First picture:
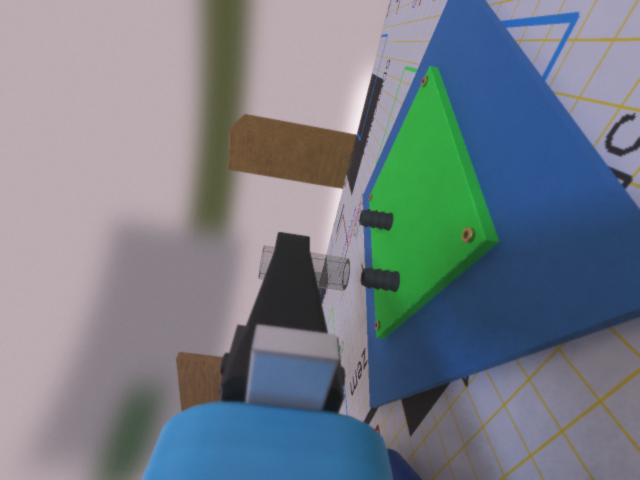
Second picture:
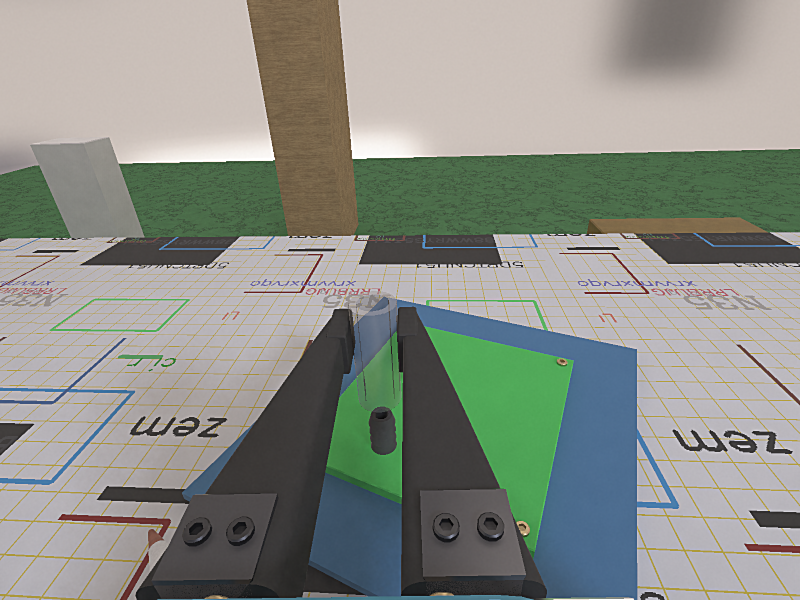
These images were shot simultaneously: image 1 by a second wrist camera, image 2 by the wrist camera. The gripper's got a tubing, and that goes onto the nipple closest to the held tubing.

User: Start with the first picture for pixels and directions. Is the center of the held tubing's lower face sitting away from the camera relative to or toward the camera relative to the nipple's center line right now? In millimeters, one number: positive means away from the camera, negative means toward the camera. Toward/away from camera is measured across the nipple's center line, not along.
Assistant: 0.0
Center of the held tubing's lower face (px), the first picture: (346, 274)
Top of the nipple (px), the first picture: (363, 276)
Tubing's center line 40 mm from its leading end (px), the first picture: (268, 263)
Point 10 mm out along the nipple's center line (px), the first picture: (344, 274)
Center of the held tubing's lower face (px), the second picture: (380, 397)
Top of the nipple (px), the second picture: (381, 414)
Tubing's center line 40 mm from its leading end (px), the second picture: (373, 311)
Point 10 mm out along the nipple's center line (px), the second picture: (379, 395)
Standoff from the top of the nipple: 9.1 mm
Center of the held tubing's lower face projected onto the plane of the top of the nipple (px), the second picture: (381, 414)
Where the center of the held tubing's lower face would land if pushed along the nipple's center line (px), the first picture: (363, 276)
